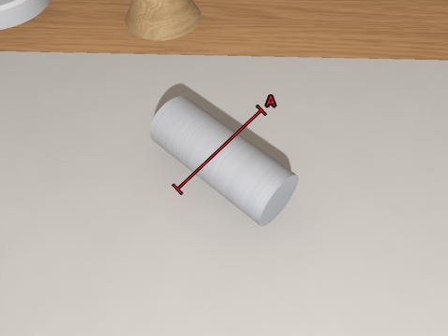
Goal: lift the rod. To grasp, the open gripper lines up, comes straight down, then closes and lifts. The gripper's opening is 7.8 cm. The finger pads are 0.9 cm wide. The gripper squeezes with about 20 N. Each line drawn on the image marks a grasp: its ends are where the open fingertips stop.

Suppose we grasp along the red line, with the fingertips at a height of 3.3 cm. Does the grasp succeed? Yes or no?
No
